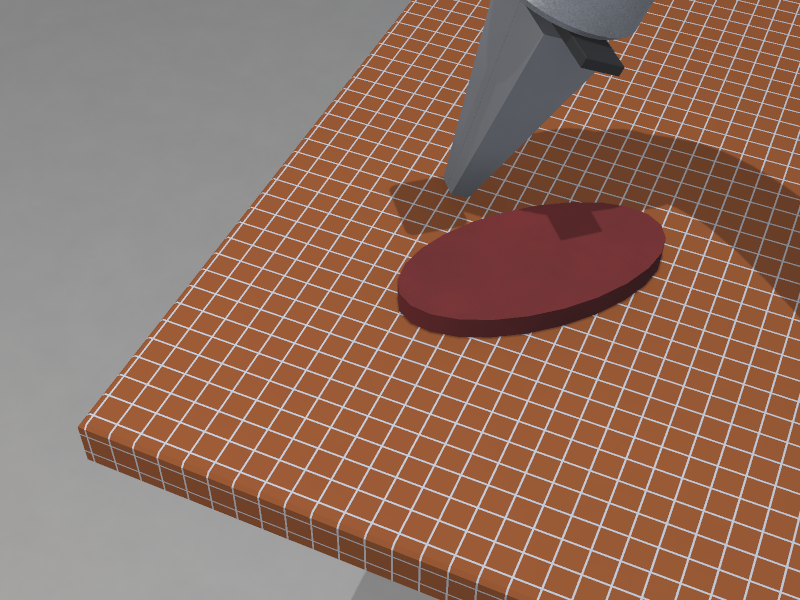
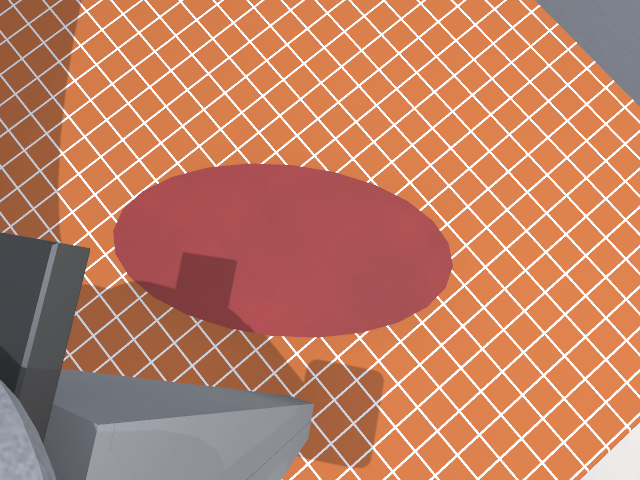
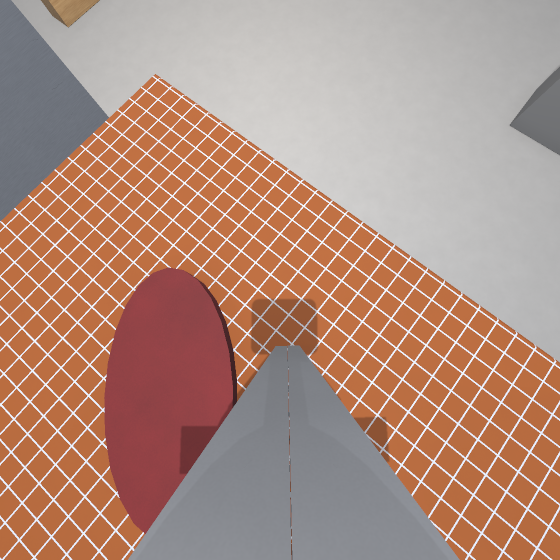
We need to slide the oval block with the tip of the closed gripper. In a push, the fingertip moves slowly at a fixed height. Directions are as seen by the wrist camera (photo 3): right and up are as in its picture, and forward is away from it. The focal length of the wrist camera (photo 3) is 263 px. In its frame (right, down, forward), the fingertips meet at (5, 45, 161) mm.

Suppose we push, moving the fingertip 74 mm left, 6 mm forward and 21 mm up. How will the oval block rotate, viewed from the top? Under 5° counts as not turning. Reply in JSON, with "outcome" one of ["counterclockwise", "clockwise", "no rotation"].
{"outcome": "counterclockwise"}

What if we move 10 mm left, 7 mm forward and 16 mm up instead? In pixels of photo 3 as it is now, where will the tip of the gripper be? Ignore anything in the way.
(272, 324)

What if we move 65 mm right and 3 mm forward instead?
(392, 351)
